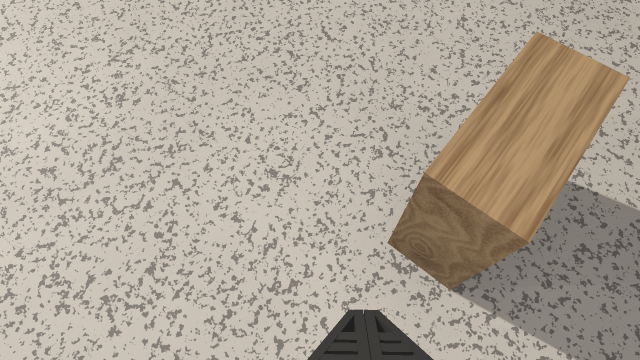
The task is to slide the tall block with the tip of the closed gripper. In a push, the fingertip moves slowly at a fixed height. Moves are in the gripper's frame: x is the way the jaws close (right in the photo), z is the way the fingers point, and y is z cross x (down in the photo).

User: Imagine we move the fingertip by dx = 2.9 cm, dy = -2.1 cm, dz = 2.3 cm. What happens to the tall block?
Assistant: It slides along with almost no turn.
